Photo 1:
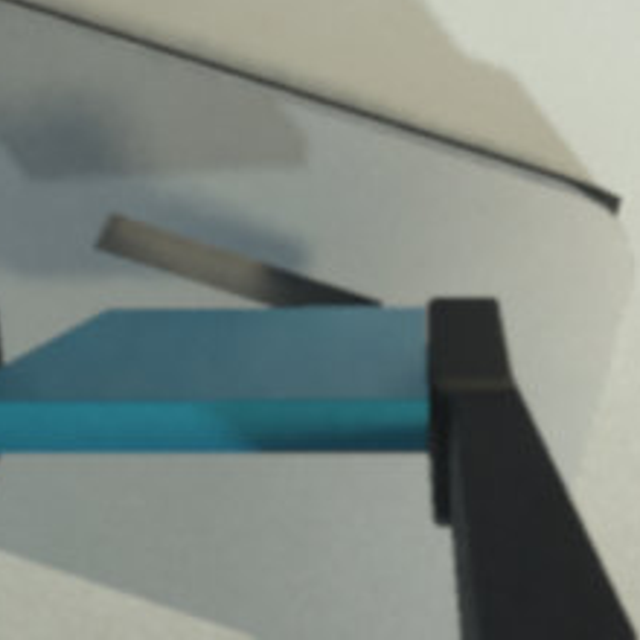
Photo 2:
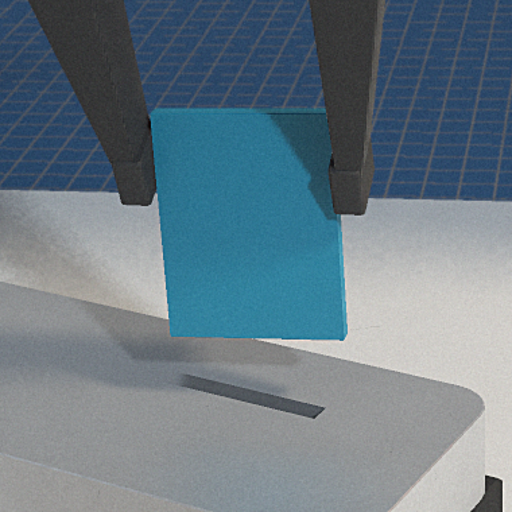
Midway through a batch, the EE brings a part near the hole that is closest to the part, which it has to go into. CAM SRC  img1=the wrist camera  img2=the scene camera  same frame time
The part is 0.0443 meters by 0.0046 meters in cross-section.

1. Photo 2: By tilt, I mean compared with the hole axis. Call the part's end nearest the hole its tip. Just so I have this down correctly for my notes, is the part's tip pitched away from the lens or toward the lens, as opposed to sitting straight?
Toward
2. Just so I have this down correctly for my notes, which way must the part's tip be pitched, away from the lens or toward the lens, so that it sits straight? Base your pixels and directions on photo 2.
Away
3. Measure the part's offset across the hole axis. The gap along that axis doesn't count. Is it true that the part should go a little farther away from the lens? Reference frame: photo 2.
Yes
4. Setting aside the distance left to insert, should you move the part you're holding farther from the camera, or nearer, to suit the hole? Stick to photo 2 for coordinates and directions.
Farther
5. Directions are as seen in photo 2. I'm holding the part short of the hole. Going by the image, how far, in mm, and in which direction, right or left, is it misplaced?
5.0 mm, right
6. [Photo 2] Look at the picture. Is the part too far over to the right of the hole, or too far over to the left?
right
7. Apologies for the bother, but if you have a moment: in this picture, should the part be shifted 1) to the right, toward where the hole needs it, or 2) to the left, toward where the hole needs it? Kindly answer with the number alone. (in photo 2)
2
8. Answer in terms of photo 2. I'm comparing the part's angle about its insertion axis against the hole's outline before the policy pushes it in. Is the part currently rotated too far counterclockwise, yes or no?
Yes.
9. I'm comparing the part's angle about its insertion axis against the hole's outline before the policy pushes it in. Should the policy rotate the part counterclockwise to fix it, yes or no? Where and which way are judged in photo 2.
No.
